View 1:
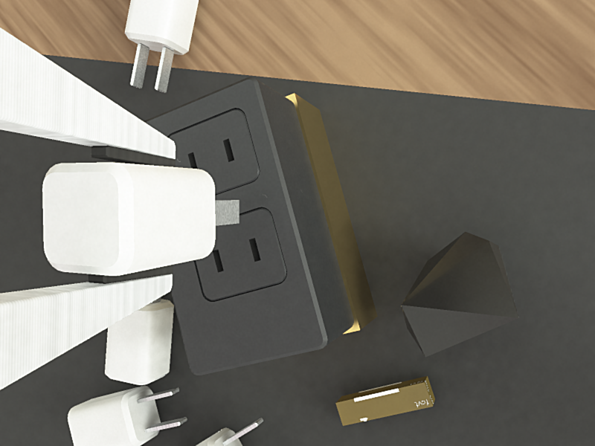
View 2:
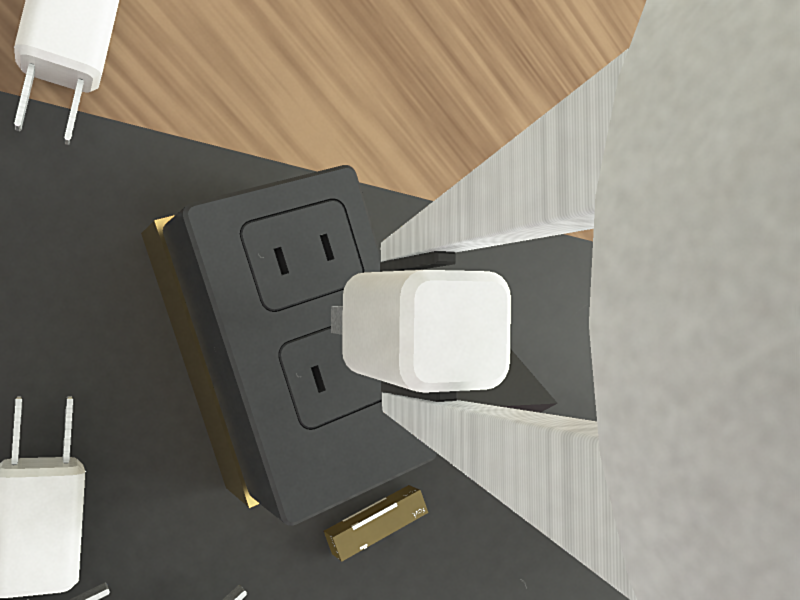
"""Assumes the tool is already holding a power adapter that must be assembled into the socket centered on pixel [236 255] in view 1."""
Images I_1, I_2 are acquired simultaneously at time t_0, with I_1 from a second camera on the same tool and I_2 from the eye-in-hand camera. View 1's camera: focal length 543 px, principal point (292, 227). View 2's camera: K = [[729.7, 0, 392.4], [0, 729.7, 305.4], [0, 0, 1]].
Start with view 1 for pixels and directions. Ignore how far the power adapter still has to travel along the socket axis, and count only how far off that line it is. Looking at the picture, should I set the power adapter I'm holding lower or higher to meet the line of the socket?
lower
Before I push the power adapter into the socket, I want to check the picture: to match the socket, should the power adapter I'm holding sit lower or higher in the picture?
lower
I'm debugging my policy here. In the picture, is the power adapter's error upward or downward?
Upward
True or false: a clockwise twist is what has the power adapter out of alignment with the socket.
True
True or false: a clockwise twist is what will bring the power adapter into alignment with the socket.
False
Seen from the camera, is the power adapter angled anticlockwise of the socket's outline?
No
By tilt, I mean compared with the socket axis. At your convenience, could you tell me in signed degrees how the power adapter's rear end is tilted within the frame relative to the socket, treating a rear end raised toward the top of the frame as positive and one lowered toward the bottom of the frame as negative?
-3°
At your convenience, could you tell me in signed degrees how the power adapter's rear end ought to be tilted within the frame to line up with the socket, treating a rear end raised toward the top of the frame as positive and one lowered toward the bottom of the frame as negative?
+3°
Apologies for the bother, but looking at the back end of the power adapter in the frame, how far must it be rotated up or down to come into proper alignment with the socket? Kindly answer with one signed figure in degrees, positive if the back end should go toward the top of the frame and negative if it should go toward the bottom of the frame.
+3°
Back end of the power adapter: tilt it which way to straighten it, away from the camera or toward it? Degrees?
Toward the camera, 2°
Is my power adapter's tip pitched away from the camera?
No.
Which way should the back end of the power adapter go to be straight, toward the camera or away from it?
Toward the camera, by 2°.
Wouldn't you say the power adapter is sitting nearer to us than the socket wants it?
Yes
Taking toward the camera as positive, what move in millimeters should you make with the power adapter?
-0.7 mm
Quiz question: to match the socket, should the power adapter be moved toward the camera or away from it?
Away from it
